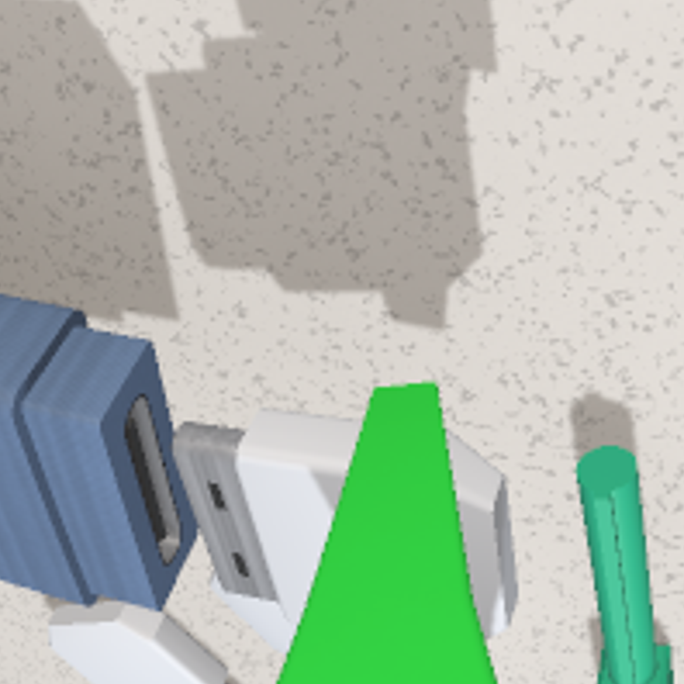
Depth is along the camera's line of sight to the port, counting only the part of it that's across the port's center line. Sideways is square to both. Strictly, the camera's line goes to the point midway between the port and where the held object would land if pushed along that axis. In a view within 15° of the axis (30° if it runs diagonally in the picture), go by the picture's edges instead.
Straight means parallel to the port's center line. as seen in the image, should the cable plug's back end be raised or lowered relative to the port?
it should be lowered.

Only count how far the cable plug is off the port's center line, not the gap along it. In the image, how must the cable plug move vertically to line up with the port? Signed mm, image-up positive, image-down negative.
+1.8 mm

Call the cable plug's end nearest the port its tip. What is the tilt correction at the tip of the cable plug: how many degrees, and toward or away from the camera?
7° toward the camera

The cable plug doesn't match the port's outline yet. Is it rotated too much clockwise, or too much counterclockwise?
It's rotated too much clockwise.

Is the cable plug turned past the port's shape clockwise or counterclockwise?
clockwise

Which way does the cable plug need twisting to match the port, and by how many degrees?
Counterclockwise, 3°
